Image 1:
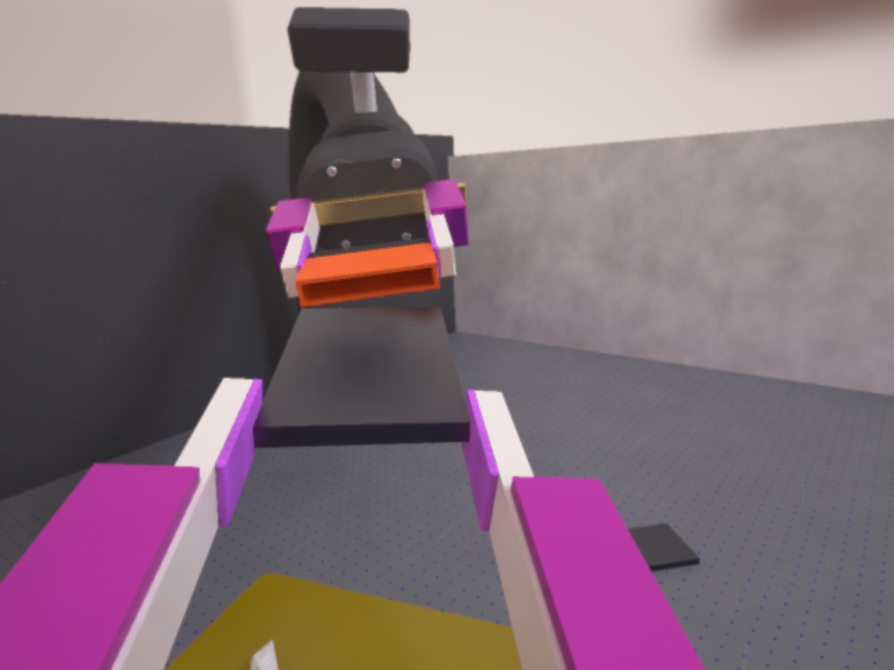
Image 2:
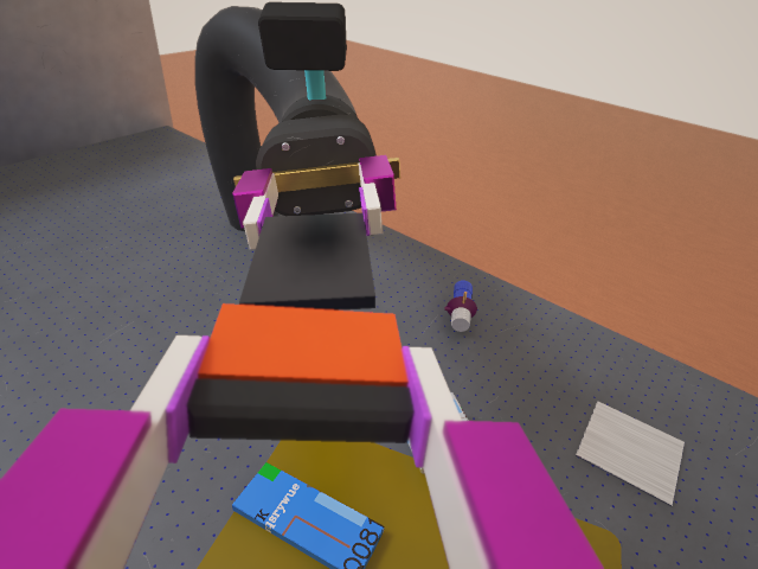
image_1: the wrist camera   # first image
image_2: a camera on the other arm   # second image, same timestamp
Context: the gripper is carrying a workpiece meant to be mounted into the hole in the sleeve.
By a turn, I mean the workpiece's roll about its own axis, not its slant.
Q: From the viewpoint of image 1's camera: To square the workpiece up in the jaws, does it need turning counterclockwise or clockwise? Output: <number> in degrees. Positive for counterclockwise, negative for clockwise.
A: -4.5
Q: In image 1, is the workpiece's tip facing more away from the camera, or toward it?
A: Away
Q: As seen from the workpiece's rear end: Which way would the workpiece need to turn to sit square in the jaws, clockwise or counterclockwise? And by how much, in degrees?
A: 4.5 degrees clockwise
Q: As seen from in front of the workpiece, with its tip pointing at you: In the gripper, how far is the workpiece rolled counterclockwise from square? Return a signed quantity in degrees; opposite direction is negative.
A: -4.5
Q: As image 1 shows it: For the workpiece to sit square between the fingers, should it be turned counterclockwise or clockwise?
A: Clockwise
